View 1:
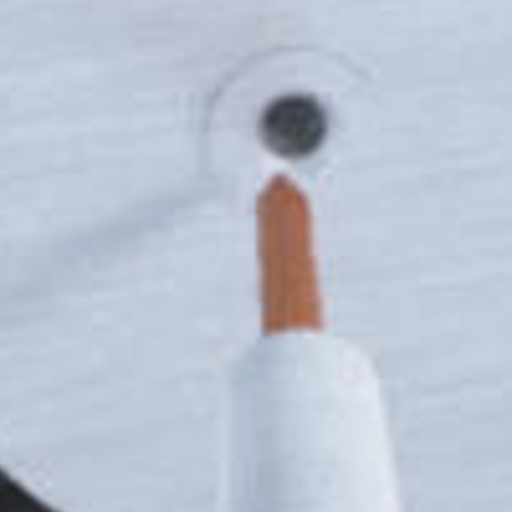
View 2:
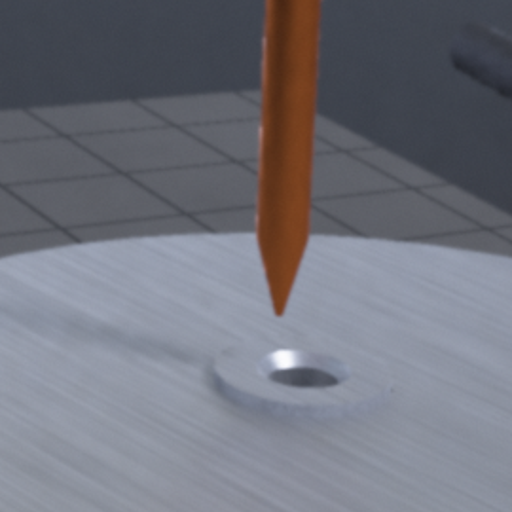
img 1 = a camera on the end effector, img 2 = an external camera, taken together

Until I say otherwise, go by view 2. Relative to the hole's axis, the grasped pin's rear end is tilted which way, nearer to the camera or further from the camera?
Further
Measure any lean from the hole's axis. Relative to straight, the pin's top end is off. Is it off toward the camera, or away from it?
away
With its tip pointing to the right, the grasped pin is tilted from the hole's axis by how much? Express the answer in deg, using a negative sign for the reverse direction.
2
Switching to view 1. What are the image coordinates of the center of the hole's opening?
(295, 133)
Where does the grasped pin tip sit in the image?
(279, 174)
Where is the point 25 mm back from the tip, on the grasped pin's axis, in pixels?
(290, 297)
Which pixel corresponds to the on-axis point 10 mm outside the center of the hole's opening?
(312, 180)
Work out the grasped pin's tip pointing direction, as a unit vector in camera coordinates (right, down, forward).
[0.00, -0.38, 0.93]
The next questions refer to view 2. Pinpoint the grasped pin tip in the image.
(278, 315)
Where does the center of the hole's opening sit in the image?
(303, 369)
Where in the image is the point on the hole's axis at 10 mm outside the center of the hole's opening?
(312, 270)
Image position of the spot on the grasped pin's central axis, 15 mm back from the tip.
(286, 158)
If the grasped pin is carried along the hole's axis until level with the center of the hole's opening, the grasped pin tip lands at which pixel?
(275, 363)
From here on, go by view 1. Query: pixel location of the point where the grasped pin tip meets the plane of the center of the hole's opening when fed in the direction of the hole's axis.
(271, 151)
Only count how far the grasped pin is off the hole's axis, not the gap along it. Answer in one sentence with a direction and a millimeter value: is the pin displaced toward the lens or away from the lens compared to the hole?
It is displaced 0.9 mm away from the lens.
